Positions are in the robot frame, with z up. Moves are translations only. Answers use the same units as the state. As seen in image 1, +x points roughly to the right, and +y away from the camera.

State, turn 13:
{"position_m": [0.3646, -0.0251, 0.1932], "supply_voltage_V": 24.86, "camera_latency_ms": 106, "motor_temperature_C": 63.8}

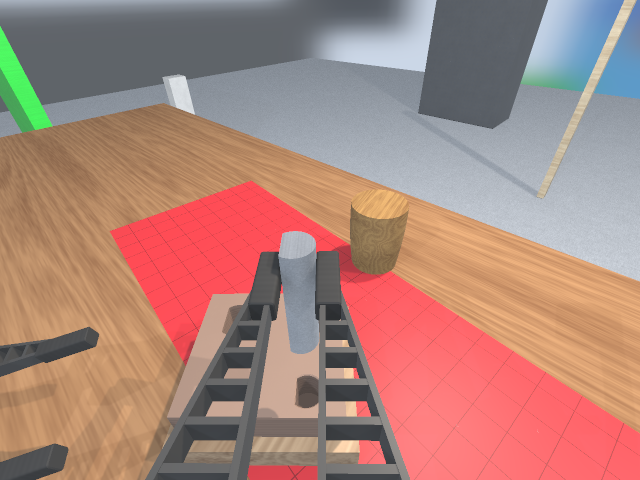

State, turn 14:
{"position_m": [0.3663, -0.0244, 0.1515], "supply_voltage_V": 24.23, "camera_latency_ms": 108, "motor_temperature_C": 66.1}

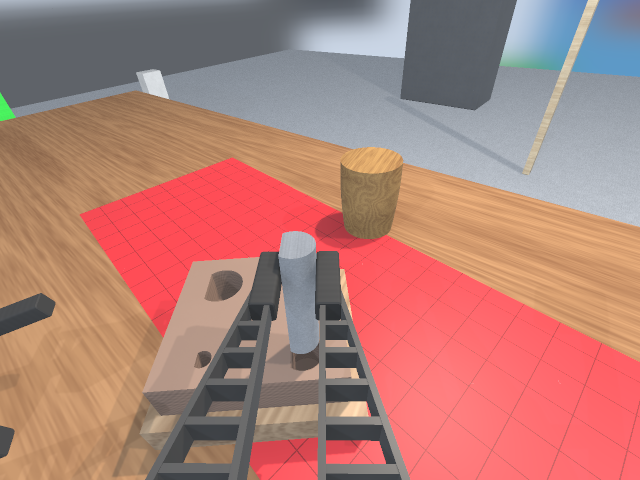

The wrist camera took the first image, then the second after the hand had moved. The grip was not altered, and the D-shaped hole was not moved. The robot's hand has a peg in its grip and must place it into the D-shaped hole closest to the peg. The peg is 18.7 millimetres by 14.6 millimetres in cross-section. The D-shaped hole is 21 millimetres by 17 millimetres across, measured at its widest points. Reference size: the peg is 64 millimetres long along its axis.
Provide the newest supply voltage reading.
24.23 V
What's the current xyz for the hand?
[0.3663, -0.0244, 0.1515]
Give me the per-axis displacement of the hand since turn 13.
[0.0017, 0.0007, -0.0417]
